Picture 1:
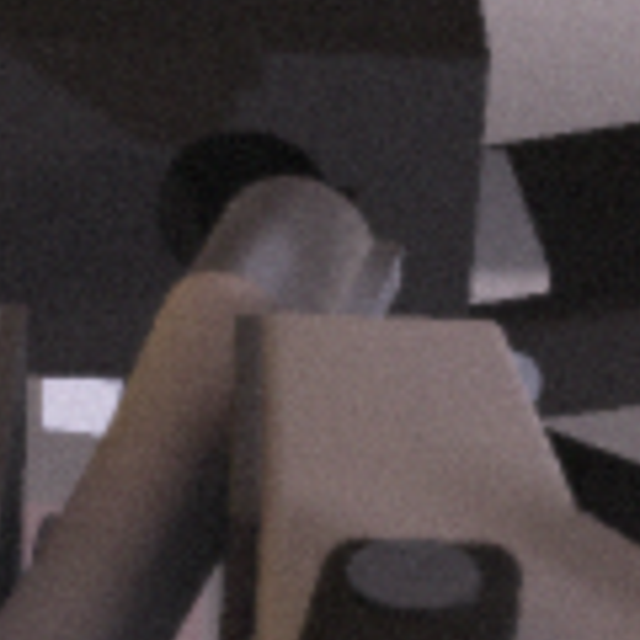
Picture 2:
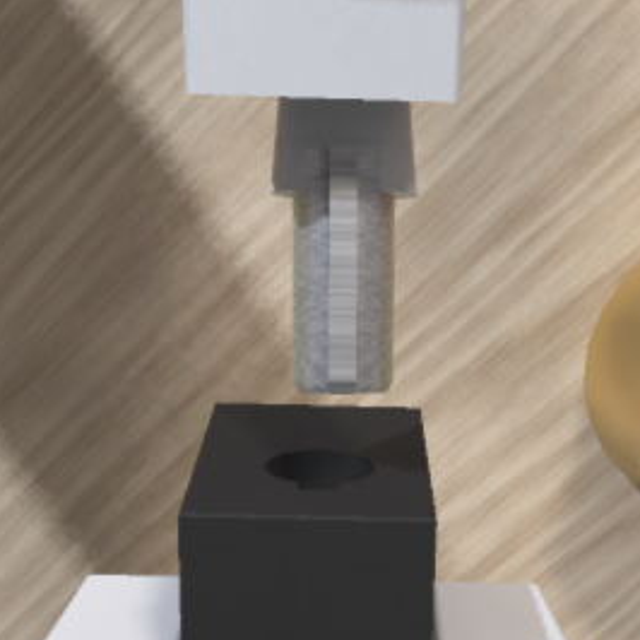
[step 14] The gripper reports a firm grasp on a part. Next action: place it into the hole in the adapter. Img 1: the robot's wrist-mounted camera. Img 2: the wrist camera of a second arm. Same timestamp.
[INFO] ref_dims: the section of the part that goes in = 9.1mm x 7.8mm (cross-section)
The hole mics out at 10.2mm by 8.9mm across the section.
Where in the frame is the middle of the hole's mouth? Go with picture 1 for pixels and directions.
[243, 210]
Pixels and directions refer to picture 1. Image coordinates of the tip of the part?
[300, 242]
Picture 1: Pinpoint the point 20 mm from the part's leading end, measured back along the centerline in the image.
[191, 441]
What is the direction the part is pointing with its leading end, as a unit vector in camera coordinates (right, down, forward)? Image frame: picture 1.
[0.23, -0.42, 0.88]
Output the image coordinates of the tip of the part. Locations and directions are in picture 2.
[342, 392]
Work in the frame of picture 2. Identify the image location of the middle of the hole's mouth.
[320, 466]
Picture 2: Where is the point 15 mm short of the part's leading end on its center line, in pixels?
[343, 194]
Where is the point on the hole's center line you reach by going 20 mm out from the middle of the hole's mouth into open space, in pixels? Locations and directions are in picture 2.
[323, 214]
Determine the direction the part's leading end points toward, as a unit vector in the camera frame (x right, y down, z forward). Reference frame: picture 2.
[-0.01, 0.99, 0.12]
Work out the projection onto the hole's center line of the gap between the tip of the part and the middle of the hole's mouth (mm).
6.9
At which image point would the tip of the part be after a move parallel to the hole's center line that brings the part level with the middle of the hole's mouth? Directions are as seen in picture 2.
[340, 477]
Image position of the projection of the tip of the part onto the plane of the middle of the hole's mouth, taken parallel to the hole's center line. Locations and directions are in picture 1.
[298, 182]
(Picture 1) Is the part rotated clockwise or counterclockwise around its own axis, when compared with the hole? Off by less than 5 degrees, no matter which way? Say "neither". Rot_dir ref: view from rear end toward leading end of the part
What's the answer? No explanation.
neither
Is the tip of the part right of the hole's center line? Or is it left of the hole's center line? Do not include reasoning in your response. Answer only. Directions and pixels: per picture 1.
Right
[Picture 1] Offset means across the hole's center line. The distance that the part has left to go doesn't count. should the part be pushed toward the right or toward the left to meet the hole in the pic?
toward the left
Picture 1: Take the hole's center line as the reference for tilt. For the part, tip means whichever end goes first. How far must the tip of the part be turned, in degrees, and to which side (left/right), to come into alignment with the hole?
13.9 degrees, left
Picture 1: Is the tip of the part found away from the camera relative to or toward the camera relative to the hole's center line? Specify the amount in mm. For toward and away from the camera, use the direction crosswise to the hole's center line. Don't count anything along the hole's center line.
1.6 mm toward
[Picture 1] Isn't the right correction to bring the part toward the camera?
No
